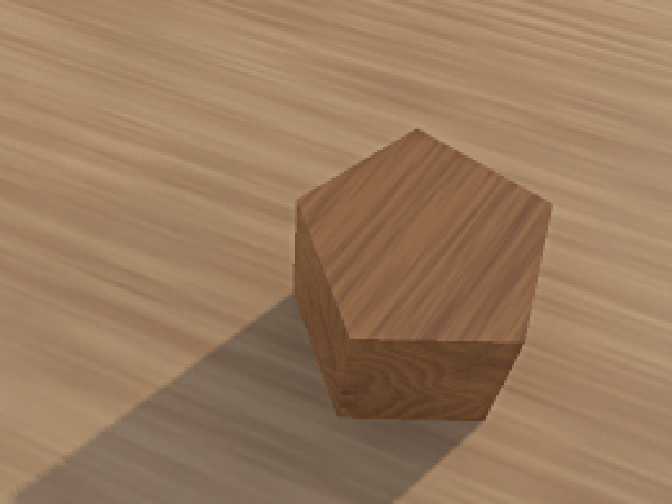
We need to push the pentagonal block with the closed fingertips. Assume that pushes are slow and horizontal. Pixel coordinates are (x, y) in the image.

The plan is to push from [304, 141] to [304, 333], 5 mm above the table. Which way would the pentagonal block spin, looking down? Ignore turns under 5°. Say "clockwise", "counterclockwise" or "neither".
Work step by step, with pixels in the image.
In the image, it goes mostly down.
The center of mass is at [414, 285]. Projected to the push's height, it's at [407, 315].
The push's line passes left of the center of mass.
Pushing down, left of the center of mass, turns it counterclockwise.
Answer: counterclockwise
